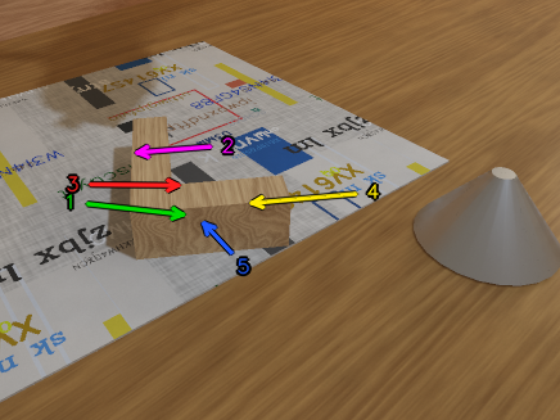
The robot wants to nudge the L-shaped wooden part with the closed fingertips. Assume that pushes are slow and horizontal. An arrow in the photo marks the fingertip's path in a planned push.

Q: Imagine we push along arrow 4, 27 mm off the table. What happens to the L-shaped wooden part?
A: It slides, and turns clockwise by about 10° (seen from above).

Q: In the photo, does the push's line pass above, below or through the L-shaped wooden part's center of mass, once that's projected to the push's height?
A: Below it

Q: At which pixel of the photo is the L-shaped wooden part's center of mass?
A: [180, 192]

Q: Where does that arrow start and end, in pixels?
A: From [355, 193] to [252, 203]
